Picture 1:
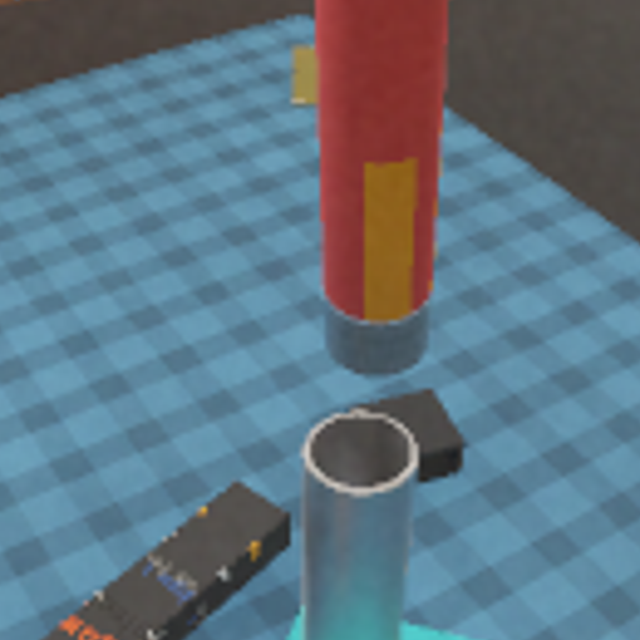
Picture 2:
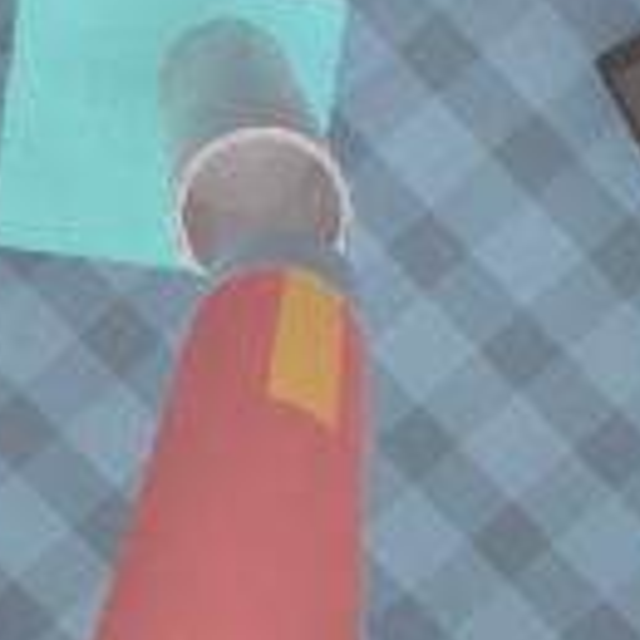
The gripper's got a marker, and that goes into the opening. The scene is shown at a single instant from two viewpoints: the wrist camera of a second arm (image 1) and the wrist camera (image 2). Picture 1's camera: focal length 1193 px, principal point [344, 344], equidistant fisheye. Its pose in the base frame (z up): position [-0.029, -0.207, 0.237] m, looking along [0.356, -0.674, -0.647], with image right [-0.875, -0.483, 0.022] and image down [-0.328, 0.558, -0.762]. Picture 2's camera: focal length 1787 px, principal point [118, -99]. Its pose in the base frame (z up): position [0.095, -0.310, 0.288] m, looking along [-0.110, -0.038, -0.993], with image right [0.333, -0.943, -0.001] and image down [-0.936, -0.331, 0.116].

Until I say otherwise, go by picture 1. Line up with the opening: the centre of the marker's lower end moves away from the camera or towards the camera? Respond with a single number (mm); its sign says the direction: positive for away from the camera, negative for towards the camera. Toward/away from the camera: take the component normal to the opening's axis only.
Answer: 0.2
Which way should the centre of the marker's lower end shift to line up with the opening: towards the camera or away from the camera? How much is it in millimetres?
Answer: away, 0.2 mm
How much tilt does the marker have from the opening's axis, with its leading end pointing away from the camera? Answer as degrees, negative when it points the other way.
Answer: 8.1
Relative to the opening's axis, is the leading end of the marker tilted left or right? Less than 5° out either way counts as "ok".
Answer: ok
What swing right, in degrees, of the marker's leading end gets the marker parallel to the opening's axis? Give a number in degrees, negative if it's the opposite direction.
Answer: -1.4
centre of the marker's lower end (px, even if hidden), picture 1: [377, 341]
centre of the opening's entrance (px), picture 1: [360, 450]
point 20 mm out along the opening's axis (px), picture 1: [364, 370]
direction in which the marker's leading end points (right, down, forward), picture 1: [0.01, 0.66, 0.75]
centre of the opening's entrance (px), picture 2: [262, 215]
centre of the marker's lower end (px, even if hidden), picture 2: [283, 307]
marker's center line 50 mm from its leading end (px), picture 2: [249, 519]
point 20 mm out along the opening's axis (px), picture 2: [276, 268]
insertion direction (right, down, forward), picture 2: [0.00, -0.12, 0.99]
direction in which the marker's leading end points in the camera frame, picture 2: [0.14, -0.11, 0.98]
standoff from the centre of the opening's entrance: 27.0 mm
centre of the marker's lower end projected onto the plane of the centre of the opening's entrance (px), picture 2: [262, 231]
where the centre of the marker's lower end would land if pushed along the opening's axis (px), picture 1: [371, 451]
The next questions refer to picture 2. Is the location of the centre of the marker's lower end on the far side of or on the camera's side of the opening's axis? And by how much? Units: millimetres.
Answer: far side, 1.9 mm
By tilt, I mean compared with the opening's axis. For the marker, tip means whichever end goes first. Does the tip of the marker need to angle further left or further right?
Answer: Further left
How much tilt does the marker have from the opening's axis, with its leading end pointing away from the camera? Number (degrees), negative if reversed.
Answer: 2.6
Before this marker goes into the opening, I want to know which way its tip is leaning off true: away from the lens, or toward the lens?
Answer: Away from the lens
